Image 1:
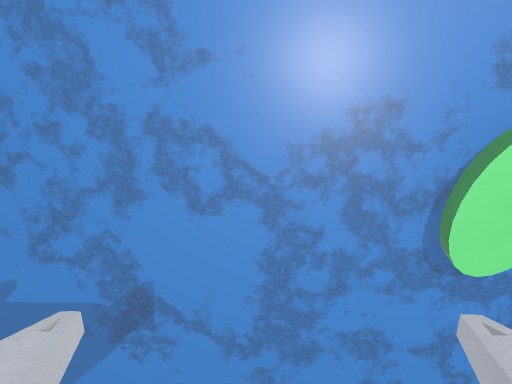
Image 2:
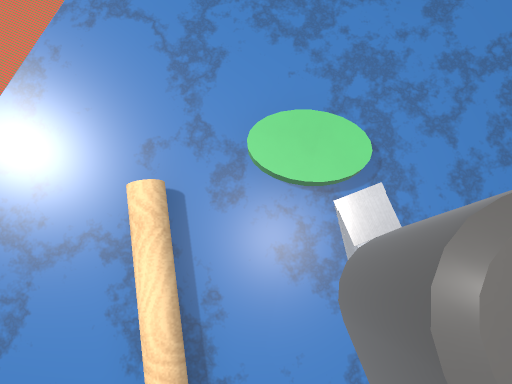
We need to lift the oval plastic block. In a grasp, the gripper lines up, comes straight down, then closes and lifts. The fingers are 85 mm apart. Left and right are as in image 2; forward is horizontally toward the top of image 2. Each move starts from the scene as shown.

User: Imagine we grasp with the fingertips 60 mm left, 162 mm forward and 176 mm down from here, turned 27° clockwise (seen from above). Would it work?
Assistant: No.

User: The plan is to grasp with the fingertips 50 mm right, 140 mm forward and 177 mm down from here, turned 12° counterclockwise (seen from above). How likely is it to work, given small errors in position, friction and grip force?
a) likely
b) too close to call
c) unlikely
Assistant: c

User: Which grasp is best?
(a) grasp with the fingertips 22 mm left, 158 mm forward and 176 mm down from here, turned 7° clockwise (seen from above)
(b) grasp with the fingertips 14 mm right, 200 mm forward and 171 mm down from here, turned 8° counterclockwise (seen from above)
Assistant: (a)

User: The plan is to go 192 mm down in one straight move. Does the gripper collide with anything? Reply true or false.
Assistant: true

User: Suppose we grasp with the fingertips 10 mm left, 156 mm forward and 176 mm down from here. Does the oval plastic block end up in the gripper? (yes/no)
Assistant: yes

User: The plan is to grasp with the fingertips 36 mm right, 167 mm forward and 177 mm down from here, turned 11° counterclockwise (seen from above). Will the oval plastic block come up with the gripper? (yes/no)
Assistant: no

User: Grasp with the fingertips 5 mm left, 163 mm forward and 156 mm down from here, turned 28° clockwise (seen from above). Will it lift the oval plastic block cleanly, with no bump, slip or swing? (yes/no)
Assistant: no

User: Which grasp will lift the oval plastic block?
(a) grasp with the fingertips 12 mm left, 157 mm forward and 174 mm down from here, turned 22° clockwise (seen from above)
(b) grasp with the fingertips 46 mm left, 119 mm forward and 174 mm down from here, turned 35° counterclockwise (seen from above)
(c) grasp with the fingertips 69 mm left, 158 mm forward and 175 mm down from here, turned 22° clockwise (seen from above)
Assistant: (a)

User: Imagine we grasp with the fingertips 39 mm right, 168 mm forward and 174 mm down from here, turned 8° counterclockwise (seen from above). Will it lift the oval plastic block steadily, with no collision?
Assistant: No.
